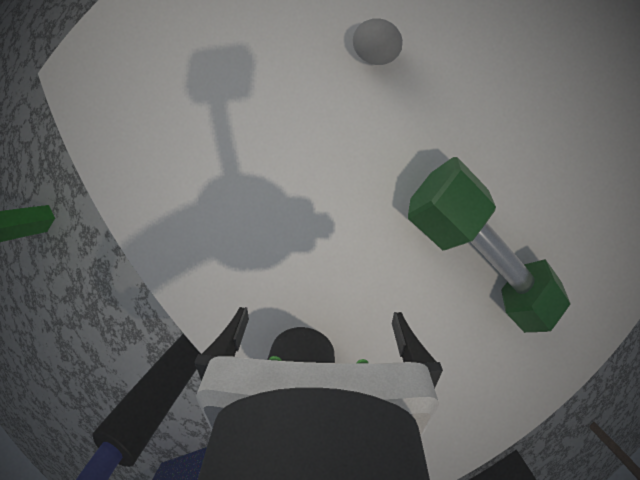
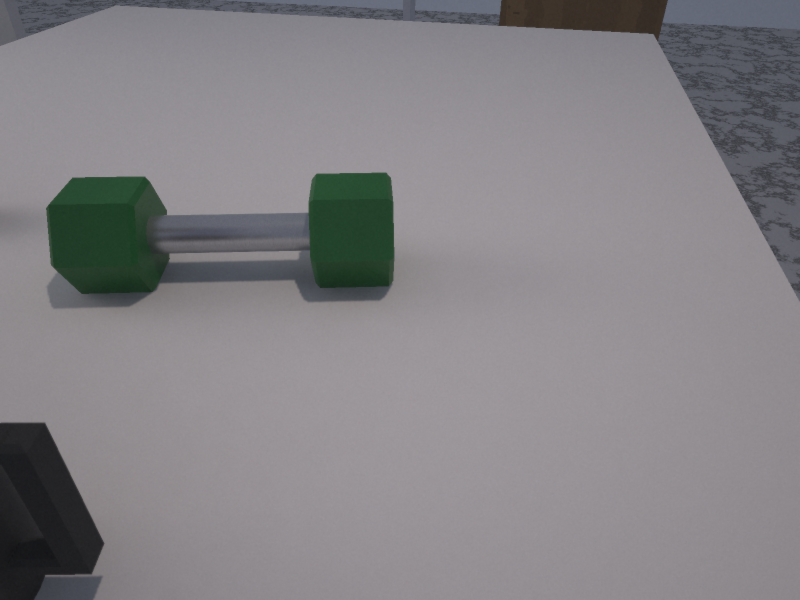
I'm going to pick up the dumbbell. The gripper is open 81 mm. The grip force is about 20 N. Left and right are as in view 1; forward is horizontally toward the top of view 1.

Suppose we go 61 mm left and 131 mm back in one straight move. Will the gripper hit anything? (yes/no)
no
